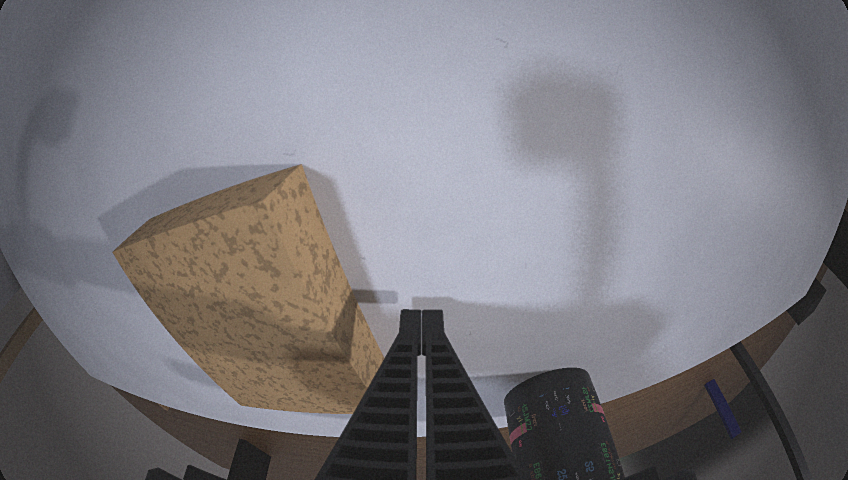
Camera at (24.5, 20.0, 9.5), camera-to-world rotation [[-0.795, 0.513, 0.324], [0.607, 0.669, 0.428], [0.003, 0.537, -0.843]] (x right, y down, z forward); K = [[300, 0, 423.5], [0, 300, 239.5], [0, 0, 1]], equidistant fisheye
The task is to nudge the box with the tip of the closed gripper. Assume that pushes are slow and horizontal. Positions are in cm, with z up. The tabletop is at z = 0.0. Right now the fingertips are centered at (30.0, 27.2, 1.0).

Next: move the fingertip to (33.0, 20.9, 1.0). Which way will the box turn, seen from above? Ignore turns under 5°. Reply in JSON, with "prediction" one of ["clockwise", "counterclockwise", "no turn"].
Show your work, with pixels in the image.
The push goes from (421, 315) to (260, 249).
In the image, it goes mostly left.
The center of mass is at (254, 323). Projected to the push's height, it's at (257, 316).
The push's line passes above the center of mass.
Pushing left, above the center of mass, turns it counterclockwise.
Answer: {"prediction": "counterclockwise"}

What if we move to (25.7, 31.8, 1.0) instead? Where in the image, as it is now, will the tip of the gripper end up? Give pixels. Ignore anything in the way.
(555, 324)
